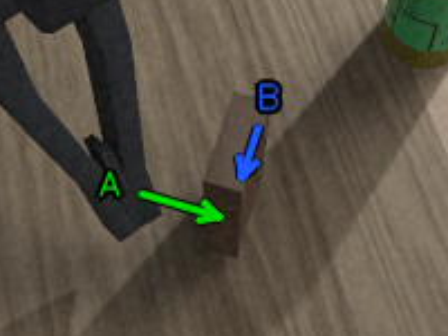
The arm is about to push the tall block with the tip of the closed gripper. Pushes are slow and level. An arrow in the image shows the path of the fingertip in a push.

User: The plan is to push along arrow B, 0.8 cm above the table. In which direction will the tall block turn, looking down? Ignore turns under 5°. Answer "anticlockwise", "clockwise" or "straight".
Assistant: straight
